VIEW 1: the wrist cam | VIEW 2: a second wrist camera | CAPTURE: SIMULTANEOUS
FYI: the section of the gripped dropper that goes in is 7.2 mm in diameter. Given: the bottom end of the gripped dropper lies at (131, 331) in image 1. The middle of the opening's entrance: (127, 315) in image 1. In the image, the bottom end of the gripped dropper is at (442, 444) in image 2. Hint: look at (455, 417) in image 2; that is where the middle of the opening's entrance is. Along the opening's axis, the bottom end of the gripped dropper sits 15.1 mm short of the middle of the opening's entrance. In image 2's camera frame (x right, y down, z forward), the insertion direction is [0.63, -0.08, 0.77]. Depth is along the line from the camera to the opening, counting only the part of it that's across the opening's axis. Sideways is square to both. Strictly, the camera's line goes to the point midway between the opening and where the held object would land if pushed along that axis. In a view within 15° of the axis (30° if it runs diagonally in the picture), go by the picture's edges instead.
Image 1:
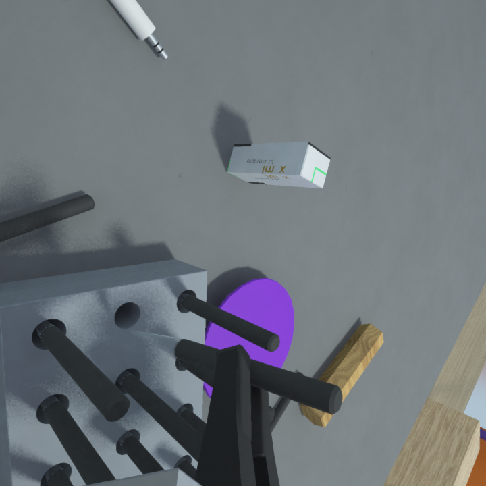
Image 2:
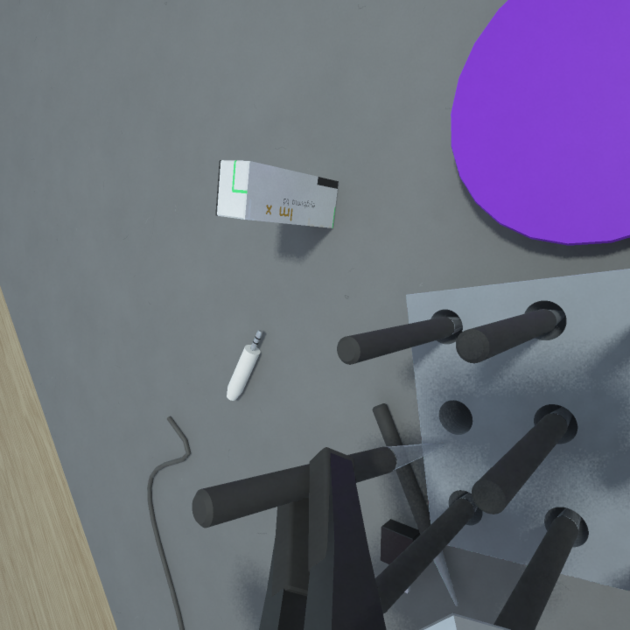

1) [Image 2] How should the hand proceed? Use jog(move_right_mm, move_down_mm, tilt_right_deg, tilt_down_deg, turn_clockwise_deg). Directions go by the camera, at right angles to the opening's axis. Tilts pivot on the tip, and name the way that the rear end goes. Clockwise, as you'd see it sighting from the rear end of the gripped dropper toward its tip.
jog(-2.0, -5.3, 7, 7, 0)
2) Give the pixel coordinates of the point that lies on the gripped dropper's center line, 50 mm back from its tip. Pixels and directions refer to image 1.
(217, 360)
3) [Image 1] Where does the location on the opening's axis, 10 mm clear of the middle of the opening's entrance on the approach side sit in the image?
(137, 322)
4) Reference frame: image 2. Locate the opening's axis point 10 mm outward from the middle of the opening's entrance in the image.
(444, 424)
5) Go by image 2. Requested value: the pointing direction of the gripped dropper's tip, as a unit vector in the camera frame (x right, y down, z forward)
[0.72, 0.05, 0.69]
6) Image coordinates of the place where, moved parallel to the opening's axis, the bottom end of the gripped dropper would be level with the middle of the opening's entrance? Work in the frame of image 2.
(460, 432)
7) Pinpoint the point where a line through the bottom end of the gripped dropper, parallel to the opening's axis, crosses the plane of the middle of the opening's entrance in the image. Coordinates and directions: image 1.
(116, 320)
